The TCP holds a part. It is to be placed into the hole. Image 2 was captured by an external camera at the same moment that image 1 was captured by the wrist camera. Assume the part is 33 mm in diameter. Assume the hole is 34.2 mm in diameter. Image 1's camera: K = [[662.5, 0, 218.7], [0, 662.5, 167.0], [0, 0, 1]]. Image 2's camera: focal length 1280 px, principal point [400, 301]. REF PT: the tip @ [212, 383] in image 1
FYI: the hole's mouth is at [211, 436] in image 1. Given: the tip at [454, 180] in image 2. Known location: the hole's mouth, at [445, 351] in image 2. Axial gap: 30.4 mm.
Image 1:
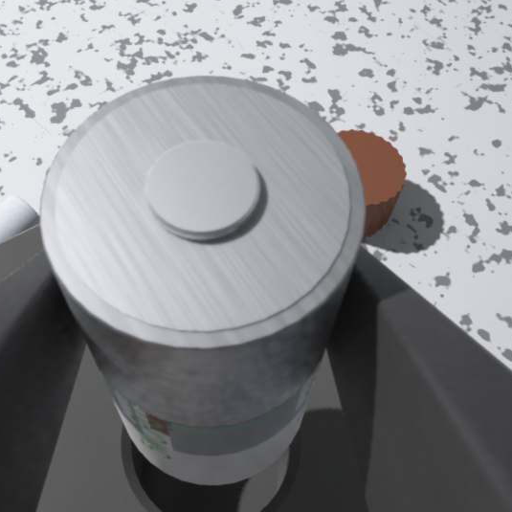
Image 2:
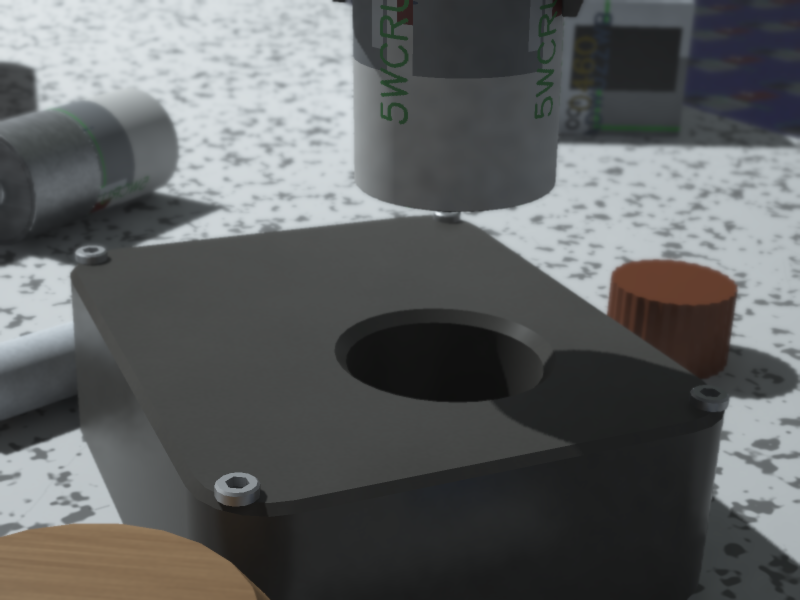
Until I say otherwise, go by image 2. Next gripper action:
Move the part 0.0012 m towards the camera. Then guide it straight in.
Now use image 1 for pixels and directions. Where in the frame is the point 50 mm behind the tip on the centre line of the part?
[205, 244]
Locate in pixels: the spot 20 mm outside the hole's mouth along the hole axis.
[212, 408]
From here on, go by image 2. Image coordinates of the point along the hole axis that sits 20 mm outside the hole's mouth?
[451, 242]
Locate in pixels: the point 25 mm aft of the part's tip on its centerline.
[457, 27]
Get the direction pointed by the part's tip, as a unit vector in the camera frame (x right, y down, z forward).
[0.00, 0.92, 0.39]
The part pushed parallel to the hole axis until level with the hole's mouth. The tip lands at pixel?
[445, 348]
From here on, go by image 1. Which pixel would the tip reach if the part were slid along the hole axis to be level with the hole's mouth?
[210, 431]
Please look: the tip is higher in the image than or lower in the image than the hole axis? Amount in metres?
higher, 0.0012 m
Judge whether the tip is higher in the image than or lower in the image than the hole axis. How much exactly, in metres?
higher, 0.0012 m
